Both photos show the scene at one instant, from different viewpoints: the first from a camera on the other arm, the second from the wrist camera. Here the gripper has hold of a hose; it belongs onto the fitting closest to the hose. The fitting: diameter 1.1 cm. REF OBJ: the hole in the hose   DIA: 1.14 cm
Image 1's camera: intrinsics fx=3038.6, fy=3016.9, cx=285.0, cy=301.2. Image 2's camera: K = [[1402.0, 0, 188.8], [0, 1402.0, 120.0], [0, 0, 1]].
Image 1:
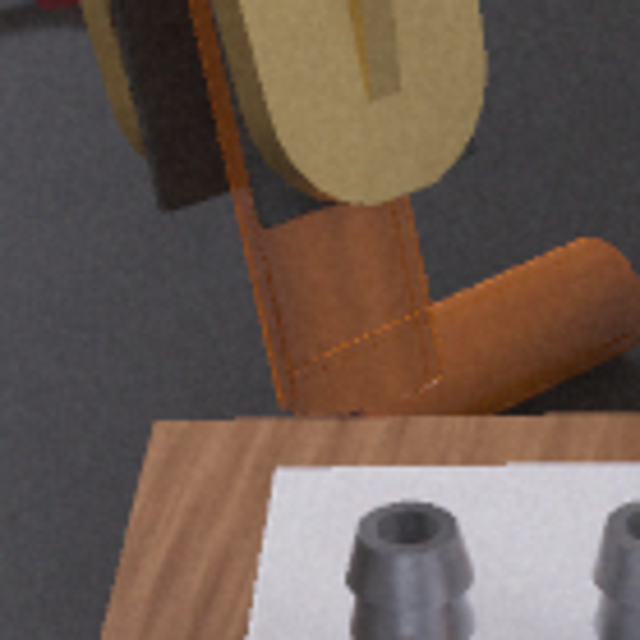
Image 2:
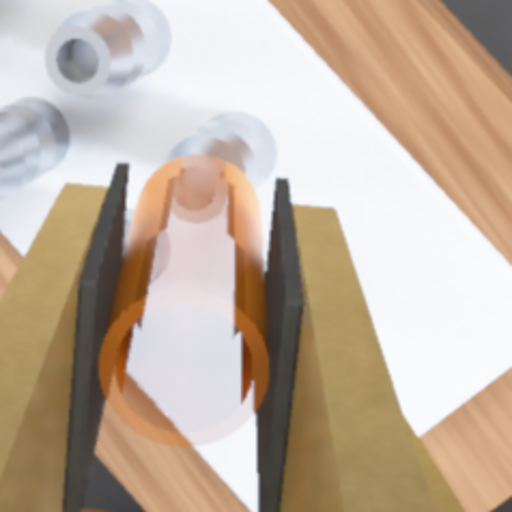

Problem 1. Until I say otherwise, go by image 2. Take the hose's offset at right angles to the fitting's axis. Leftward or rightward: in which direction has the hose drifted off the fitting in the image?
Rightward
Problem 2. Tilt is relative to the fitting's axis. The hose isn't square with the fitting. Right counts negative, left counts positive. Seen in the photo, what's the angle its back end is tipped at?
-15.1°
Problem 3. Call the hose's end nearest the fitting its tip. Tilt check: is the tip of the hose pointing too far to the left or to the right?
left
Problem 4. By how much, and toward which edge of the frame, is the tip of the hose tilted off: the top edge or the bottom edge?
1.8° toward the top edge
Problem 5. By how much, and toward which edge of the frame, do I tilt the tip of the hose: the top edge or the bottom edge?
1.8° toward the bottom edge
